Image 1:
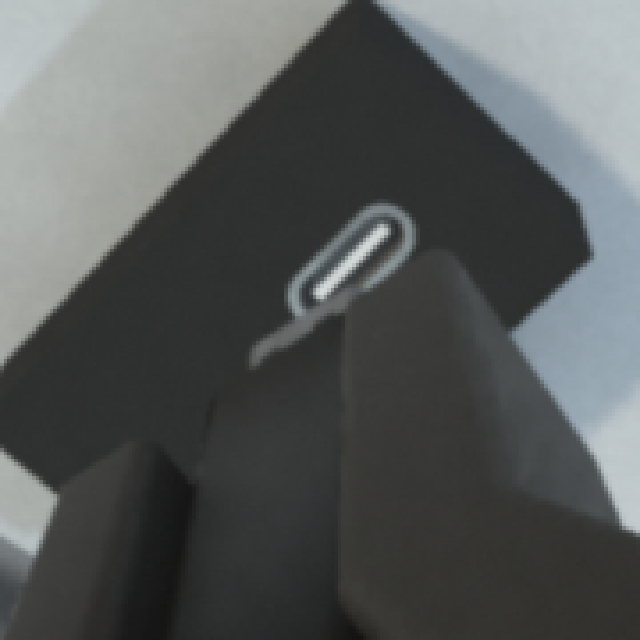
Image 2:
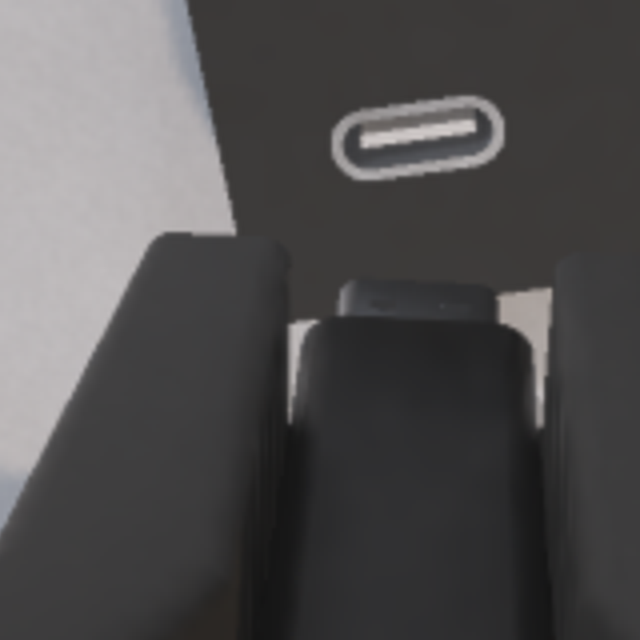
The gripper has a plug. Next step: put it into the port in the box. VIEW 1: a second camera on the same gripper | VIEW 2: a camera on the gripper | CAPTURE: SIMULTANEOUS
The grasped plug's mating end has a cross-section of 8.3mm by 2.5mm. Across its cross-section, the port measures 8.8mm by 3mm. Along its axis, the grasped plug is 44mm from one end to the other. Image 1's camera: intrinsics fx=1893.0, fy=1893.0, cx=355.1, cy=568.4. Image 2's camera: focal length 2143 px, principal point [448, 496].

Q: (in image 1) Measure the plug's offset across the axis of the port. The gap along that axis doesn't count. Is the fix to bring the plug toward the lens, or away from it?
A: Away from the lens, 2.0 mm.

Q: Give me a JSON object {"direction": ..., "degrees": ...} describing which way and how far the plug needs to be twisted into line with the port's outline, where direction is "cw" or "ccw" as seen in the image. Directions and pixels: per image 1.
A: {"direction": "ccw", "degrees": 12}

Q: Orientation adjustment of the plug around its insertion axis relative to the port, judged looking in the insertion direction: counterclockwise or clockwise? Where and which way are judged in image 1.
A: counterclockwise

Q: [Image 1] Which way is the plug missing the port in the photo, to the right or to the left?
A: It's missing it to the left.

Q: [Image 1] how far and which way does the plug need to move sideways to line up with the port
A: 2.2 mm right
